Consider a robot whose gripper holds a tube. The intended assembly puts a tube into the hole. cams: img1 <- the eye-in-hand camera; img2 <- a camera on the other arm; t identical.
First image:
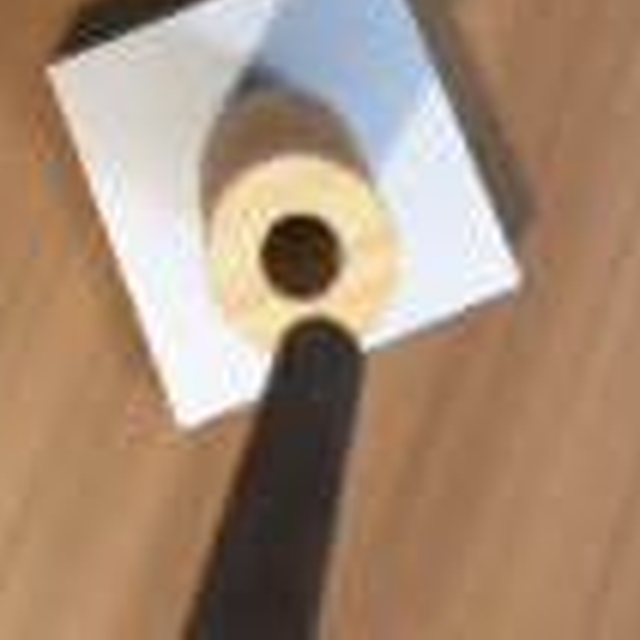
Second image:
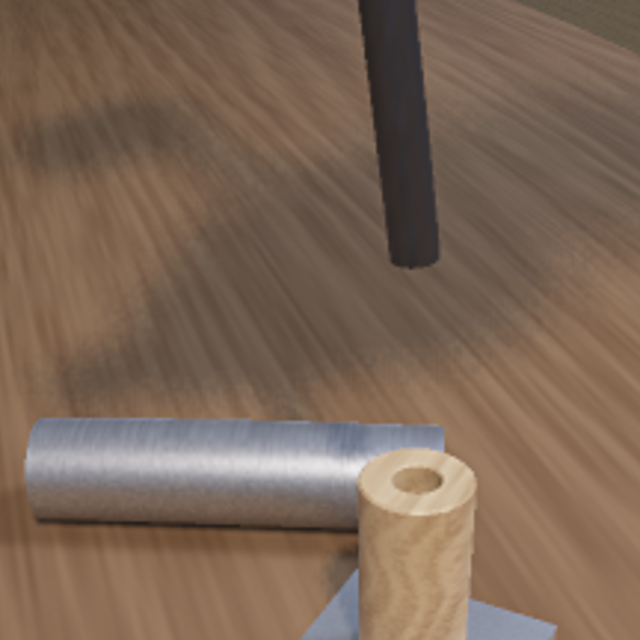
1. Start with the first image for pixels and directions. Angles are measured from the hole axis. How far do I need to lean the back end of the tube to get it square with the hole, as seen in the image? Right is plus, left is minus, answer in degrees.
8°
